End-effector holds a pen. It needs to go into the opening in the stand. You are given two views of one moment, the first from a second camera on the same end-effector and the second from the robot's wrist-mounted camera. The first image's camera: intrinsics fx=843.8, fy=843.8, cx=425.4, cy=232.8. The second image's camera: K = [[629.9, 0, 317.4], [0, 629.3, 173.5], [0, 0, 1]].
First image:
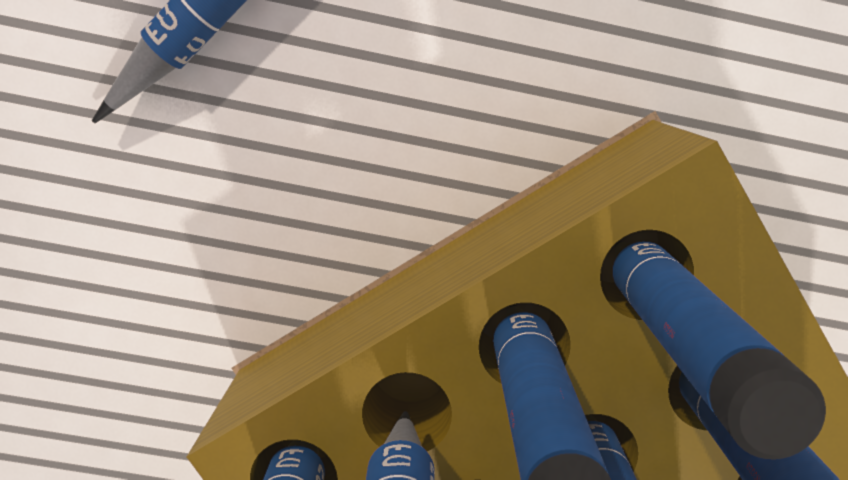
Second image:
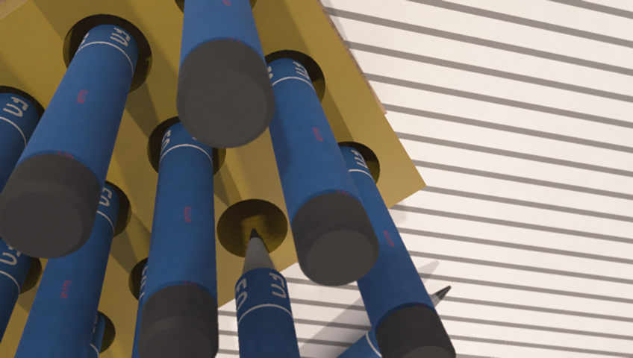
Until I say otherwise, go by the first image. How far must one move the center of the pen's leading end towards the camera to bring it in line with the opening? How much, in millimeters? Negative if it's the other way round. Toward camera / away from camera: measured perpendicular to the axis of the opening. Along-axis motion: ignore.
0
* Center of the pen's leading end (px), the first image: (405, 413)
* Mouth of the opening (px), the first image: (406, 414)
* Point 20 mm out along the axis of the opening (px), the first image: (402, 466)
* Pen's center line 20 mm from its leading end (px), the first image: (401, 465)
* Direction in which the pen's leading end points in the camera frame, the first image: [0.01, -0.22, 0.98]
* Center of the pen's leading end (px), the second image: (253, 230)
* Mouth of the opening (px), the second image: (252, 229)
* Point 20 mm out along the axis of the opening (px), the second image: (259, 282)
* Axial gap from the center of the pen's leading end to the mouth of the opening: 0 mm
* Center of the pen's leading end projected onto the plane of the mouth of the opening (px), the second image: (253, 229)
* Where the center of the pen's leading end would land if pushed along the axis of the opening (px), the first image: (405, 413)
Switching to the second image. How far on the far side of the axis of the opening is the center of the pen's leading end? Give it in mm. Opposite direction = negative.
0
